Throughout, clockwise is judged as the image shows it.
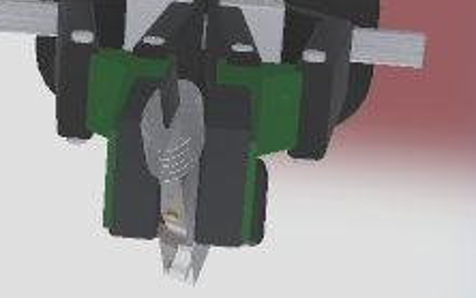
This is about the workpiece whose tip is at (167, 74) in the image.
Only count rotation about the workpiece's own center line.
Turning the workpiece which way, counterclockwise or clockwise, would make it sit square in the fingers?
counterclockwise
